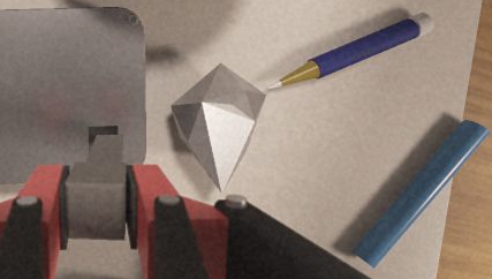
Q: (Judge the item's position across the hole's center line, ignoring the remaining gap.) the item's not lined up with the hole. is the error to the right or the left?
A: to the right

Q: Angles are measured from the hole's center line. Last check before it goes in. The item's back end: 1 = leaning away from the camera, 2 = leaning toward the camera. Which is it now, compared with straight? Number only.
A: 2

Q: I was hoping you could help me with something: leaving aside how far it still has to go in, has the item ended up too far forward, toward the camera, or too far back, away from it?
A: back

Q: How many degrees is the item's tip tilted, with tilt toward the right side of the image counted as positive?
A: 8°

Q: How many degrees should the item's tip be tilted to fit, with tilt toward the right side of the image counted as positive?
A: -8°
